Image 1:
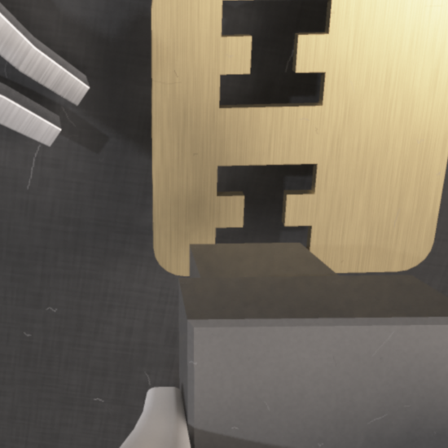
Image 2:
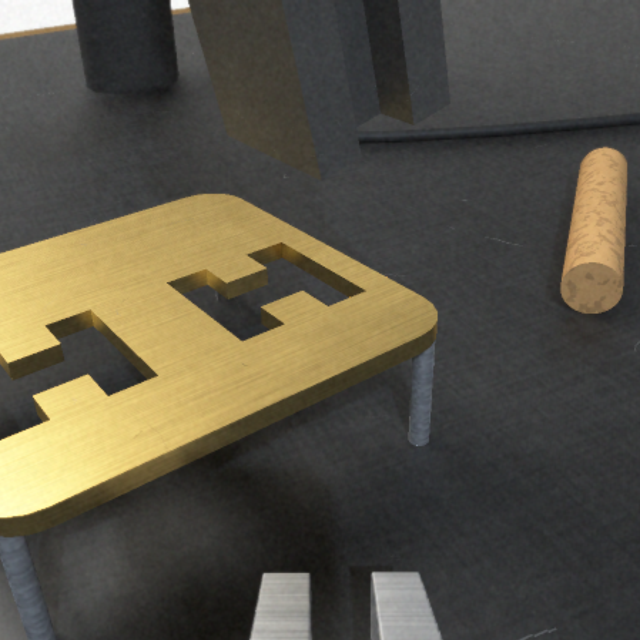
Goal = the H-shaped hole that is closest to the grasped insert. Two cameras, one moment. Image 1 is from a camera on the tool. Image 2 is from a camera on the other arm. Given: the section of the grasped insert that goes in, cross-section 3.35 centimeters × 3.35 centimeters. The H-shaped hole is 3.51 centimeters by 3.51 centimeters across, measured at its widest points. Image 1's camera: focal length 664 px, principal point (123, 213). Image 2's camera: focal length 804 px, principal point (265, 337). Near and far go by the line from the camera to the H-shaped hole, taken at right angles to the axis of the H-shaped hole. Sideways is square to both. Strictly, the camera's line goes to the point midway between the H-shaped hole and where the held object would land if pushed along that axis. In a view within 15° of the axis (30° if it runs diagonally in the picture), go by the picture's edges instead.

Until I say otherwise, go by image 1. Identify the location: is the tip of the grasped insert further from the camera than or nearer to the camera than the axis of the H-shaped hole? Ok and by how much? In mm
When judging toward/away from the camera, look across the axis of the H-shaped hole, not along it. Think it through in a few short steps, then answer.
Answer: Image 1: tip at (243, 296), H-shaped hole at (264, 211)
Image 2: tip at (334, 120), H-shaped hole at (264, 286)
Let g be the gap along the axis, d the offset away from image 1's camera, and s the offset to the right in image 1
s ≈ -17.3 mm
In image 1 it looks 20.6 mm out along the axis: 0.42 g + 0.9 d + 0.08 s = 20.6
In image 2 it looks 33.7 mm out along the axis: 0.88 g + 0.39 d + 0.27 s = 33.7
Solving: g = 41.3 mm, d = 5.1 mm
So: 5.1 mm further

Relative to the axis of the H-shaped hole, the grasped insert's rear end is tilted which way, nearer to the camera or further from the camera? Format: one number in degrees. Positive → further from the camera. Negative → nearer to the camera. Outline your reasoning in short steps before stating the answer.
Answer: If it were straight, the grasped insert would be seen about 31° from end-on
It's seen about 18° from end-on
Its rear end leans 31 - 18 = 13° nearer to the camera, so its tip points further from the camera
So: -13

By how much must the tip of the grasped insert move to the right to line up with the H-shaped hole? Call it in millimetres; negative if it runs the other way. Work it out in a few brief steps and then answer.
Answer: Tip at (243, 296), H-shaped hole at (264, 211)
Gap along the axis ≈ 41.5 mm
Pushed straight in, it lands at (224, 241)
Its miss has a component of 48.3 px to the left
Scale that way ≈ 2.79 px/mm
Offset = 48.3 / 2.79 = 17.3 mm
So: 17.3

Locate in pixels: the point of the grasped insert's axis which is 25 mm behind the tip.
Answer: (257, 321)

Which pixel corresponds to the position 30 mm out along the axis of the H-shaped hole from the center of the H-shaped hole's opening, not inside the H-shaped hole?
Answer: (283, 246)

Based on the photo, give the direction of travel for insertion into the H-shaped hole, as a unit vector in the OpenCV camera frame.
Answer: [0.00, -0.38, 0.93]

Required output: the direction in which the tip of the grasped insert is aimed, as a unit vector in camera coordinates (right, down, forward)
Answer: [0.03, -0.15, 0.99]

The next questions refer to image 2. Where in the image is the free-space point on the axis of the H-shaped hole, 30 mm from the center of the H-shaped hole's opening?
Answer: (255, 168)

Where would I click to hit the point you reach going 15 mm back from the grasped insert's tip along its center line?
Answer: (320, 51)

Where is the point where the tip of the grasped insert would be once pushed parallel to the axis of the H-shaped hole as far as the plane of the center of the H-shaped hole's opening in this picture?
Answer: (336, 293)

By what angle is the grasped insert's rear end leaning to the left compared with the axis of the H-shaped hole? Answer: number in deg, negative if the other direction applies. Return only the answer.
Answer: 10

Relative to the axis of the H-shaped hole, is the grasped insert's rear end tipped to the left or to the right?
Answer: Left
